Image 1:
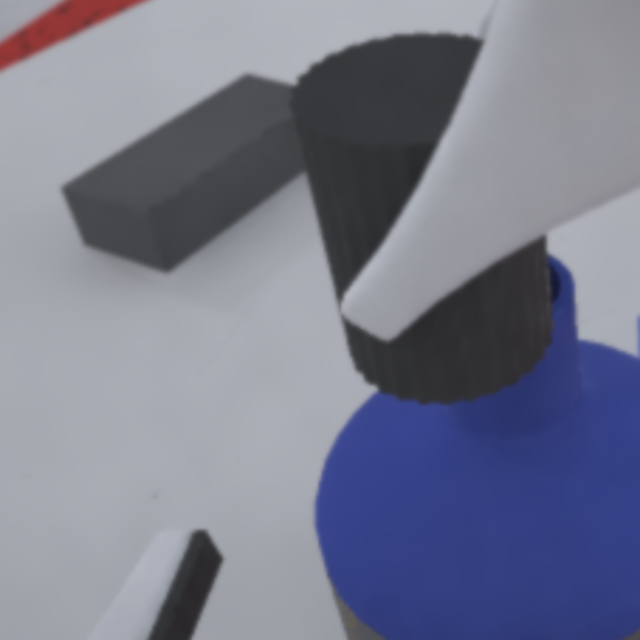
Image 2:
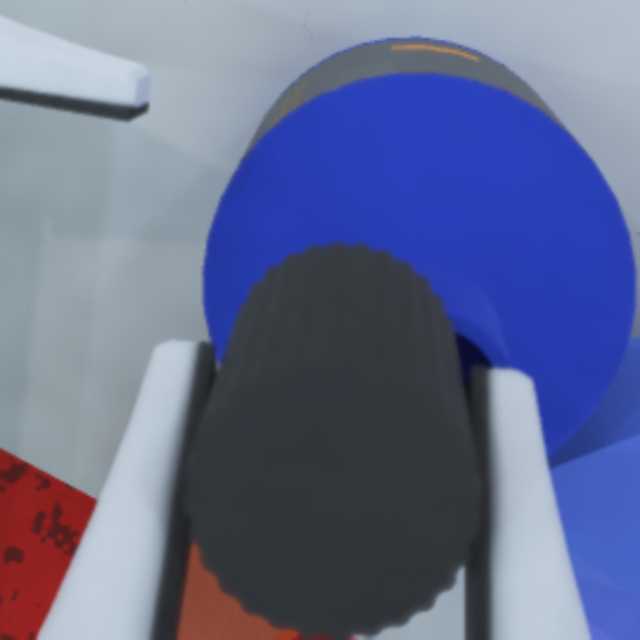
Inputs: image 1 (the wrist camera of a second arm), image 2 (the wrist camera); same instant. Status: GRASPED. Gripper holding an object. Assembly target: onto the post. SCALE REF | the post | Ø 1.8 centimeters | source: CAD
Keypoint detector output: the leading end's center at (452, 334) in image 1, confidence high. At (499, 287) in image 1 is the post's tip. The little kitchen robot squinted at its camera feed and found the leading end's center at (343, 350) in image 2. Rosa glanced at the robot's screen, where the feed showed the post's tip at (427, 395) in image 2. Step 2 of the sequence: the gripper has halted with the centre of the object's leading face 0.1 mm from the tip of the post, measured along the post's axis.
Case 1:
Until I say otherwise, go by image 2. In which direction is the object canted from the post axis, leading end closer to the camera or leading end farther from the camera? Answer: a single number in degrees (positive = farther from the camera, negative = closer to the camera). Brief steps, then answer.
If it were straight, the object would be seen about 21° from end-on
It's seen about 21° from end-on
Its tail end leans 21 - 21 = 0°
=> 0

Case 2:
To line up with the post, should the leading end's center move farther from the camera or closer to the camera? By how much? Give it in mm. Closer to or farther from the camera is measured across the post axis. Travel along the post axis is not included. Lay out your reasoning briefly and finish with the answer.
Image 2: leading end at (343, 350), post at (427, 395)
Image 1: leading end at (452, 334), post at (499, 287)
Let g be the gap along the axis, d the offset away from image 2's camera, and s the offset to the right in image 2
s ≈ -8.6 mm
In image 2 it looks -5.1 mm out along the axis: 0.39 g + 0.92 d + 0.08 s = -5.1
In image 1 it looks -4.7 mm out along the axis: 0.79 g - 0.08 d + 0.61 s = -4.7
Solving: g = 0.2 mm, d = -4.9 mm
=> Farther, 4.9 mm
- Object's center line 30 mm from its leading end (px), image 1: (415, 98)
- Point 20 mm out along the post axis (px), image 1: (482, 142)
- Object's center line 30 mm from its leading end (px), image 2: (332, 491)
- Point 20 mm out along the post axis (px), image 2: (437, 488)
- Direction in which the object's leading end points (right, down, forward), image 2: [0.06, -0.13, 0.99]
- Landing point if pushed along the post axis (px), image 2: (343, 349)
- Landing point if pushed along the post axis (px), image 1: (453, 335)
